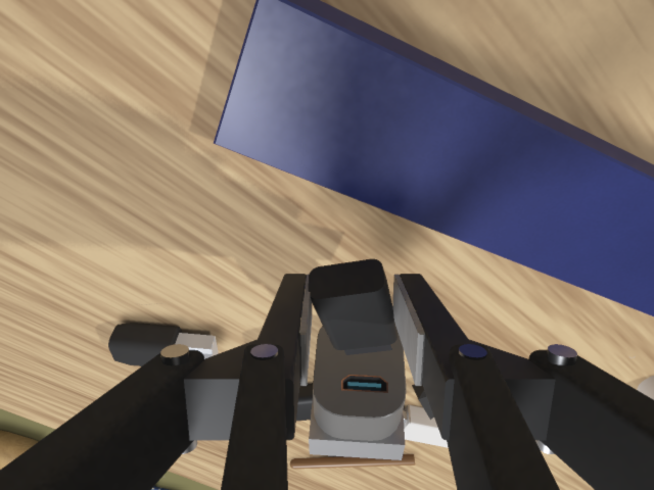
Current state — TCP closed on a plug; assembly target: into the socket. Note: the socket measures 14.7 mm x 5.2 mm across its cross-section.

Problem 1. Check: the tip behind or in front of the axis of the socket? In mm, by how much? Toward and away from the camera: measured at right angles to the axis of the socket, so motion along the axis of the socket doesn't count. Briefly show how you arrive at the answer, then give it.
Tip at [368, 346], socket at [364, 383]
Gap along the axis ≈ 21.1 mm
Pushed straight in, it lands at [364, 383]
Its miss has a component of 0.2 px away from the viewer
Scale that way ≈ 2.65 px/mm
Offset = 0.2 / 2.65 = 0.1 mm
Final answer: Behind, 0.1 mm
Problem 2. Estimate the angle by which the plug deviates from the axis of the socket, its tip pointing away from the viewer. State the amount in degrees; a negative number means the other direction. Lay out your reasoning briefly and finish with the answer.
Tip at [368, 346]
30 mm back along its center line: [351, 295]
If it were straight, that would be at [375, 278]
The difference has a component of 16.2 px toward the viewer
At about 2.87 px/mm, that's 16.2 / 2.87 = 5.6 mm
Its back end leans asin(5.6 / 30) = 11° that way, so its tip points away from the viewer
Final answer: 11
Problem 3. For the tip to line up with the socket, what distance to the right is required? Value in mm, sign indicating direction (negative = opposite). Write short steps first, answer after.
Tip at [368, 346], socket at [364, 383]
Gap along the axis ≈ 21.1 mm
Pushed straight in, it lands at [364, 383]
Its miss has a component of 0.1 px to the right
Scale that way ≈ 3.0 px/mm
Offset = 0.1 / 3.0 = 0.0 mm
Final answer: 0.0
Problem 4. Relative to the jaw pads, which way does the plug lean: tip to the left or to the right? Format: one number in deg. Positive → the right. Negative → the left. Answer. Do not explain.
13
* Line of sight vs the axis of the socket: 31°
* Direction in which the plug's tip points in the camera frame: [0.22, 0.60, 0.77]
